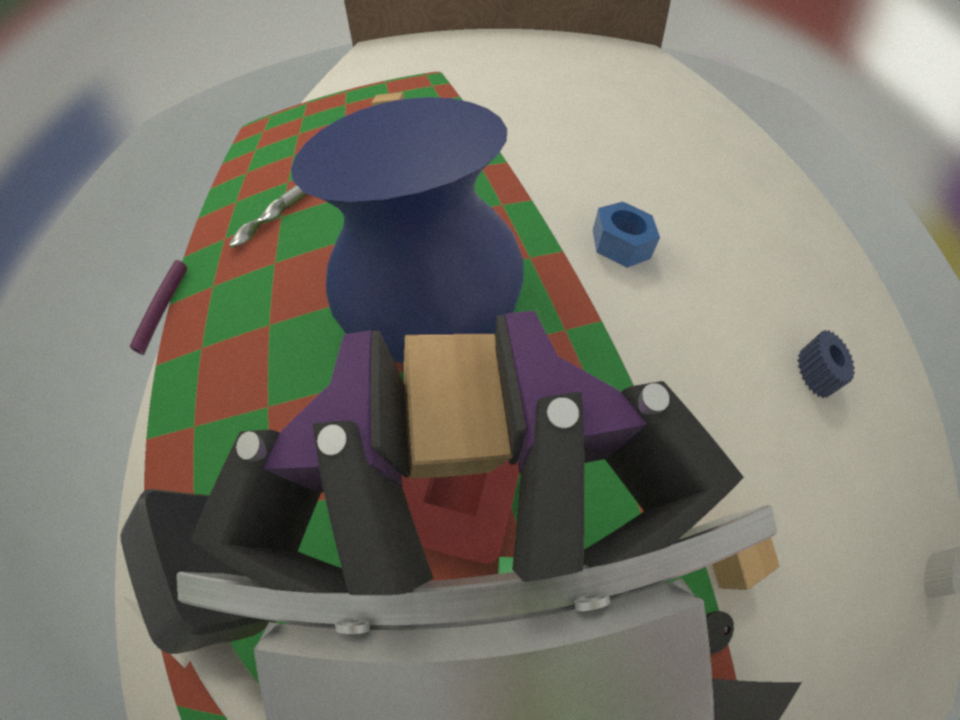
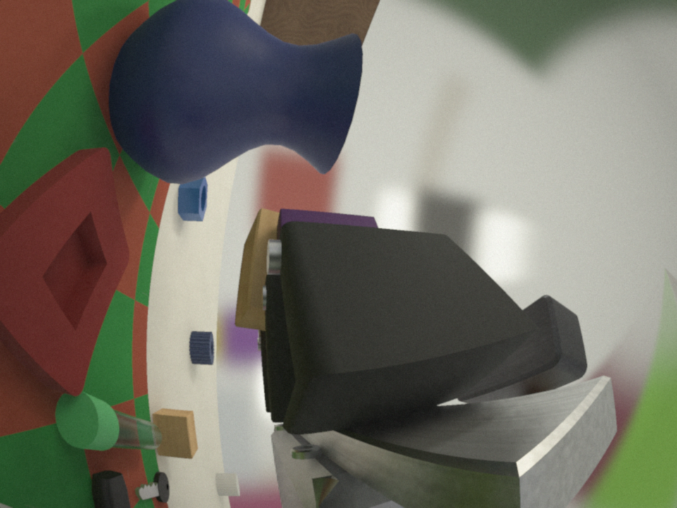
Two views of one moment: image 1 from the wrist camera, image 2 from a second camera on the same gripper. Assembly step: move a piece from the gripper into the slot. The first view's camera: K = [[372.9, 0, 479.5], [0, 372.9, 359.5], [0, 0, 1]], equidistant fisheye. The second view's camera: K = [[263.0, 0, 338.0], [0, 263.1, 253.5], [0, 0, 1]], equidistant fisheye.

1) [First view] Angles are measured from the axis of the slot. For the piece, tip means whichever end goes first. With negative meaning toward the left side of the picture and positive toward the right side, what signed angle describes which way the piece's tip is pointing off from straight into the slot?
-13°
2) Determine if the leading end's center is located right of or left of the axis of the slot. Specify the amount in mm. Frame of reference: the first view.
0.2 mm right
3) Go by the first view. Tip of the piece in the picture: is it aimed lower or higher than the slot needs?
higher
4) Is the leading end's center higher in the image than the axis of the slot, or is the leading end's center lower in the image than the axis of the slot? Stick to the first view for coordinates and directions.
Higher
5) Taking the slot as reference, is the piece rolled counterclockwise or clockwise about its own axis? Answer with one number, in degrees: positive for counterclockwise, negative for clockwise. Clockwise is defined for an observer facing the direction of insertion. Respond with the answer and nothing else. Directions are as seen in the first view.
21
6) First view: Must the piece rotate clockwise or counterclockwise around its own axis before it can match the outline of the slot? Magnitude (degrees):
21 degrees clockwise
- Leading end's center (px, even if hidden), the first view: (444, 423)
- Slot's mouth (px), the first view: (458, 474)
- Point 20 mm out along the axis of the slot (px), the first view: (453, 461)
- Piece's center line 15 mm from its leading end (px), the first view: (452, 403)
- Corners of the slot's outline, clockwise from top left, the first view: (443, 433), (494, 445), (476, 516), (422, 502)
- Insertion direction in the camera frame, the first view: [0.02, 0.48, 0.88]
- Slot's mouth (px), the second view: (79, 268)
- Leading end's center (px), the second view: (244, 268)
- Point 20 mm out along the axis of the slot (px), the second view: (139, 273)
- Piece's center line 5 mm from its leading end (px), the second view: (264, 272)
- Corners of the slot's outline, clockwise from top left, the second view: (90, 211), (107, 263), (75, 331), (42, 276)
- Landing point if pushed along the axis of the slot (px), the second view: (83, 260)
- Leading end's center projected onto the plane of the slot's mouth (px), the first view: (459, 466)
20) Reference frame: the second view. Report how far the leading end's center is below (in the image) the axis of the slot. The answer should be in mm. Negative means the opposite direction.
-2.3
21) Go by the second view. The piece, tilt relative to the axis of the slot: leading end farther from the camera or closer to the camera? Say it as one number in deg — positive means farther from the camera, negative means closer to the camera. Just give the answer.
-9
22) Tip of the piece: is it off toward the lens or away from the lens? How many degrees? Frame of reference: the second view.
Toward the lens, 9°
